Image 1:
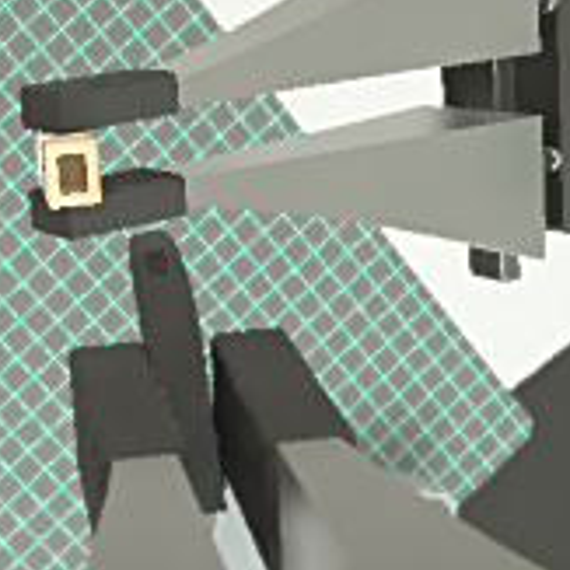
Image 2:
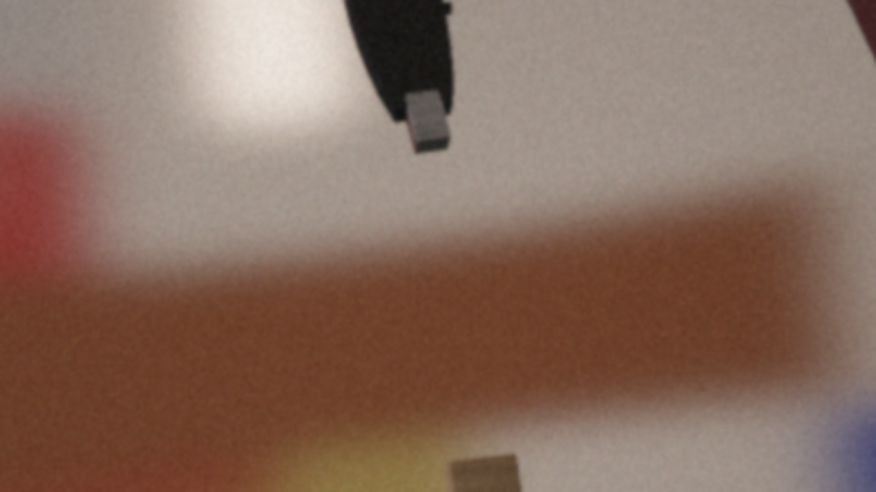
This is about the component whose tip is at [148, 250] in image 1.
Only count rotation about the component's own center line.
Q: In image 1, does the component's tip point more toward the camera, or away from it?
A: away
